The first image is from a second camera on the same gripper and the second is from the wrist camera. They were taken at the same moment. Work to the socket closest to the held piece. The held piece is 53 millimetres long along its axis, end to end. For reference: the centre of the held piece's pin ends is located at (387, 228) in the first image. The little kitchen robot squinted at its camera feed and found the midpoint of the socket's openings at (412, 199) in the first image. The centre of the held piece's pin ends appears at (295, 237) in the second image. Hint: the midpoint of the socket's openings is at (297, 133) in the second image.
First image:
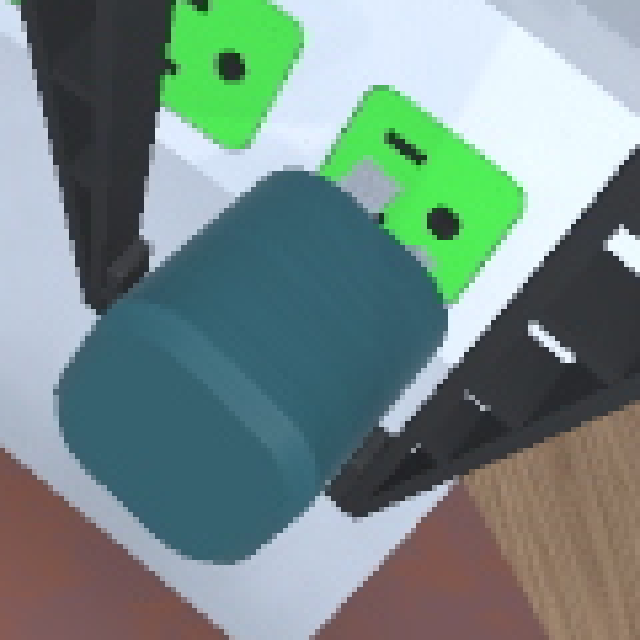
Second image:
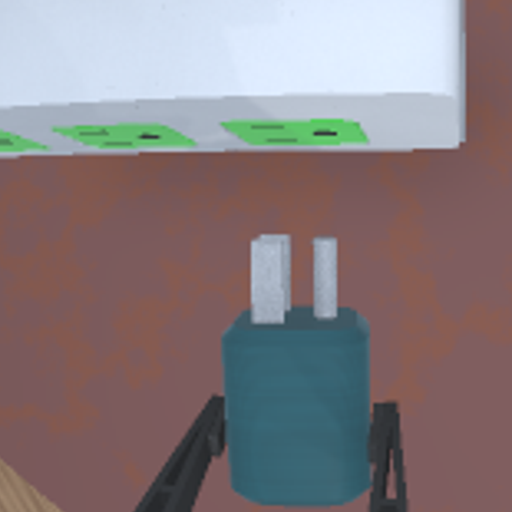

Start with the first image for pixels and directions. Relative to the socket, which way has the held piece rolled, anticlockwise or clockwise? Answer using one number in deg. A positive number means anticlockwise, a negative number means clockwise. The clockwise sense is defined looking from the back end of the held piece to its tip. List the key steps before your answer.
Across its tip, its midline runs from (342, 186) to (431, 271)
Matched to the socket, that would run from (338, 191) to (435, 266)
So it's rolled about 7° clockwise
Answer: -7
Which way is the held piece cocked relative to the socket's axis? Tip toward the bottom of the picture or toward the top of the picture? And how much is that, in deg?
Up, 8°
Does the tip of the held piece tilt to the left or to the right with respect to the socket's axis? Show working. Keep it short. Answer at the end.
Tip at (387, 228)
50 mm back along its center line: (178, 439)
If it were straight, that would be at (207, 398)
The difference has a component of 28.1 px to the left
At about 8.83 px/mm, that's 28.1 / 8.83 = 3.2 mm
Its back end leans asin(3.2 / 50) = 4° that way, so its tip points to the right
Answer: Right
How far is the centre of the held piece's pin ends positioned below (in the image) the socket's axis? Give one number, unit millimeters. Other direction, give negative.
-5.3
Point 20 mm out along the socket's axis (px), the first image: (361, 246)
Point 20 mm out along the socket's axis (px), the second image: (294, 226)
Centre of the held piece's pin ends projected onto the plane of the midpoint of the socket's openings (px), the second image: (299, 127)
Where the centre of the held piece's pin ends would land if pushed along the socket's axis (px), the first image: (442, 176)
